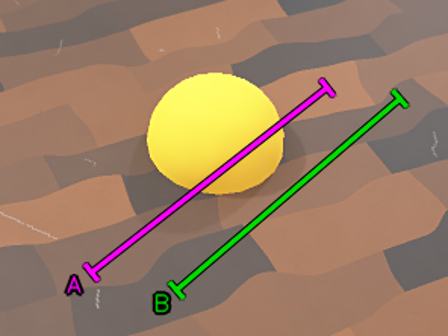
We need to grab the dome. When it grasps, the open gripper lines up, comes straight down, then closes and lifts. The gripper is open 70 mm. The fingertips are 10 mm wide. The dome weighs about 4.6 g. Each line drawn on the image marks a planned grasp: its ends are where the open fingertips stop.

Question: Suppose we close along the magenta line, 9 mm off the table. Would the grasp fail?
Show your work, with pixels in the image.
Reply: Open fingertips: (91, 272) and (327, 87)
Way in: clear.
The fingers overlap it by 5 mm from their tips.
They meet a corner or a slope.
That's too steep for friction to hold.
Answer: Yes.
